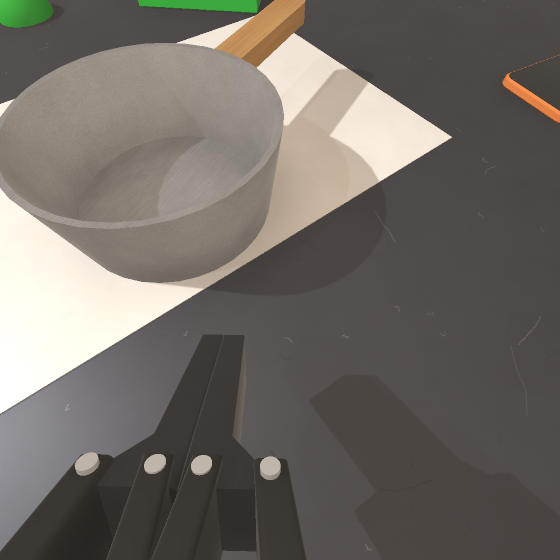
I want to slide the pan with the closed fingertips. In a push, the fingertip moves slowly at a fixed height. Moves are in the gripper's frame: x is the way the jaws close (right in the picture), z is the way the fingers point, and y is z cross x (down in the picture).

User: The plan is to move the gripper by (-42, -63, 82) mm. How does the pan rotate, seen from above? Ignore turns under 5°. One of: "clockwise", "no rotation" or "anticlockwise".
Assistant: no rotation

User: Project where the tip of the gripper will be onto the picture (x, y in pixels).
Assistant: (168, 171)

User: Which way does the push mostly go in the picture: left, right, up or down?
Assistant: up

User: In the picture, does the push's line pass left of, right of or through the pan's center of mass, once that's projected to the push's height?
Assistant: Through it

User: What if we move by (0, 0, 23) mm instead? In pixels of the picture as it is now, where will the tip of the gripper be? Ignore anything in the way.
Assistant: (233, 328)

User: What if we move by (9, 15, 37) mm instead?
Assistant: (255, 339)
